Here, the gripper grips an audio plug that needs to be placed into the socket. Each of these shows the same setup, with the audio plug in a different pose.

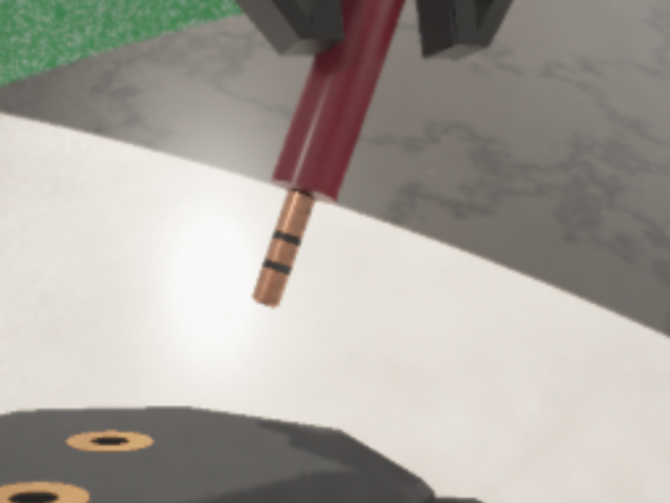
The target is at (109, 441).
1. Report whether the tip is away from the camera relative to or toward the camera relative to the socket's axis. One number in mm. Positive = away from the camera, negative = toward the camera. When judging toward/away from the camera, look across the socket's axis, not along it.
17
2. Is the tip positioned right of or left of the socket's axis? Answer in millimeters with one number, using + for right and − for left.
16
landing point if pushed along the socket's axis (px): (259, 410)

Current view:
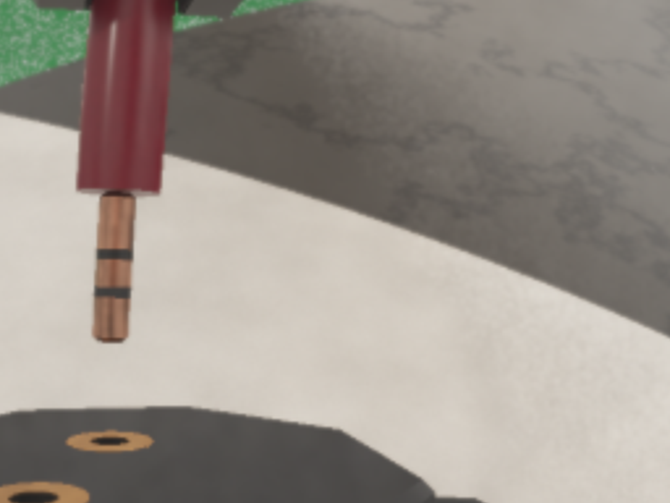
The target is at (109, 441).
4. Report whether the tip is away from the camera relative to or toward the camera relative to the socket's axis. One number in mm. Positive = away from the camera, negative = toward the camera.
0
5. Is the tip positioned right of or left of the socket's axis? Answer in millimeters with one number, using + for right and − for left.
0
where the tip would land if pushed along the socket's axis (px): (109, 441)

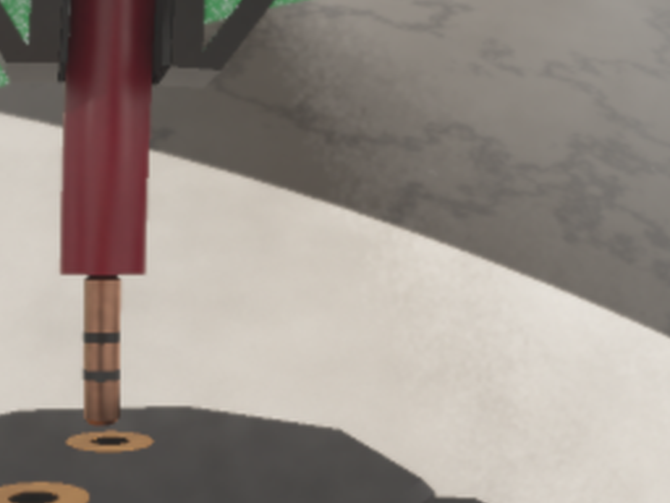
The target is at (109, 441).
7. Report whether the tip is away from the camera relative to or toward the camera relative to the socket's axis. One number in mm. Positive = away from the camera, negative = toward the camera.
-1
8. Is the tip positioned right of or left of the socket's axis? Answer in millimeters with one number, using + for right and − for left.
-1
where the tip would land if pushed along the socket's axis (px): (101, 443)

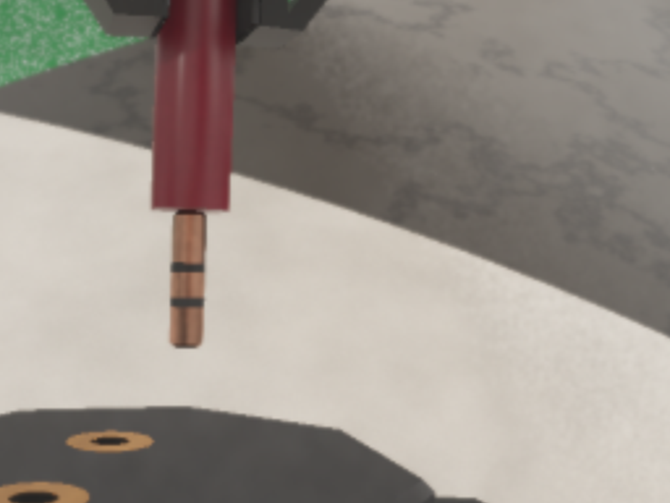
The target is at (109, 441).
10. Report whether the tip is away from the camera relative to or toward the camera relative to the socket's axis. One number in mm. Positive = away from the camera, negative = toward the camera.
6
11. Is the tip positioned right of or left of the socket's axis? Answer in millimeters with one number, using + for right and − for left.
7
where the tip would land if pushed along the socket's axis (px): (184, 427)

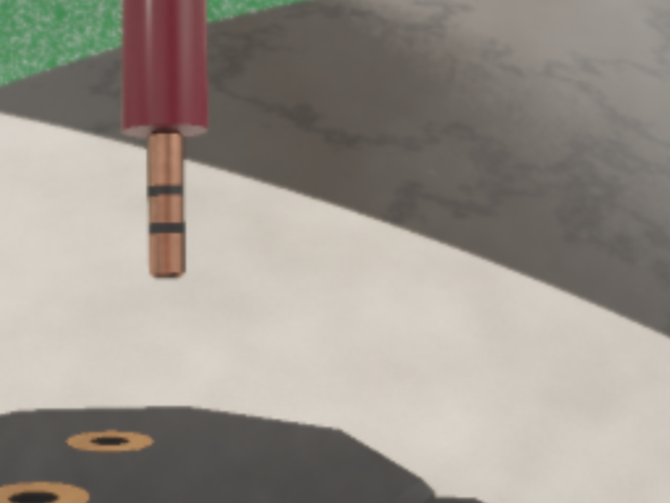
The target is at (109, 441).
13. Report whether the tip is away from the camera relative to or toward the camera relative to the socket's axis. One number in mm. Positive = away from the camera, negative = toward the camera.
0
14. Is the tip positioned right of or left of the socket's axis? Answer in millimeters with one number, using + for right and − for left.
5
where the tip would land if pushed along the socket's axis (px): (164, 440)

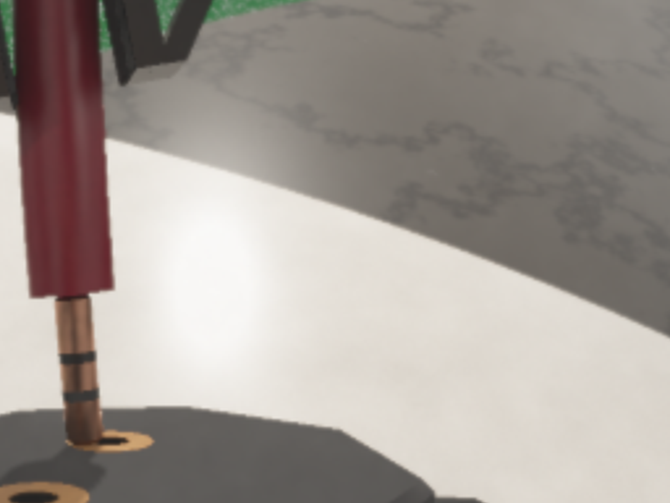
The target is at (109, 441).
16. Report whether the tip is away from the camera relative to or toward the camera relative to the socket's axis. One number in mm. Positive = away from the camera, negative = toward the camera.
-2
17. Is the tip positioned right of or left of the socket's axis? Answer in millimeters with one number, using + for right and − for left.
-2
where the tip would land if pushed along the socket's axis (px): (85, 445)

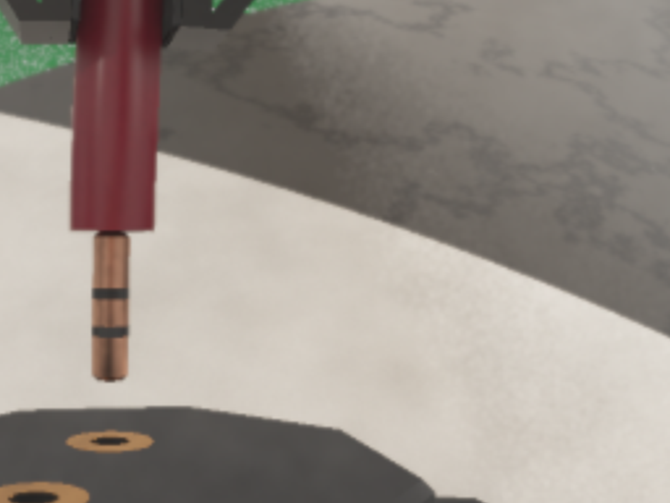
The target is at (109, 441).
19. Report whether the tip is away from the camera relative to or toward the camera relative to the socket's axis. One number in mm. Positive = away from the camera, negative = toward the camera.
0
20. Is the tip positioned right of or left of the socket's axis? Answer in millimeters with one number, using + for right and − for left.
0
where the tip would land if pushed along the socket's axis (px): (109, 441)

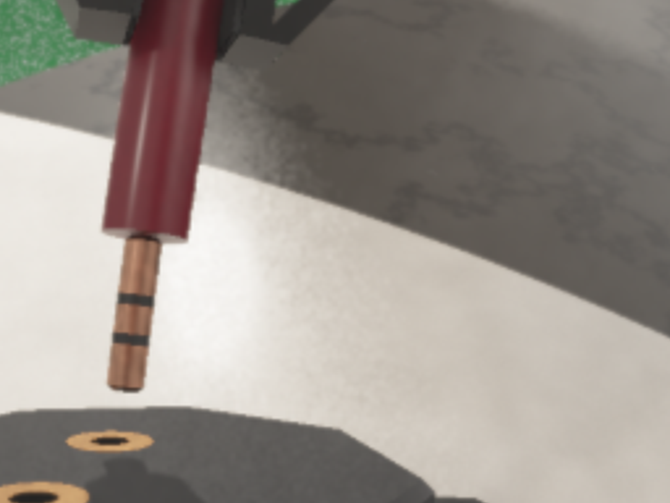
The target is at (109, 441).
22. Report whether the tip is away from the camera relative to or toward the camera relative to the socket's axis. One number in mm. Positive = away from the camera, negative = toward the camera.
-4
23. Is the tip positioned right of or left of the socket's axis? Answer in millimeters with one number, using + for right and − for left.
1
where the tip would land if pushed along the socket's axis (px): (124, 451)
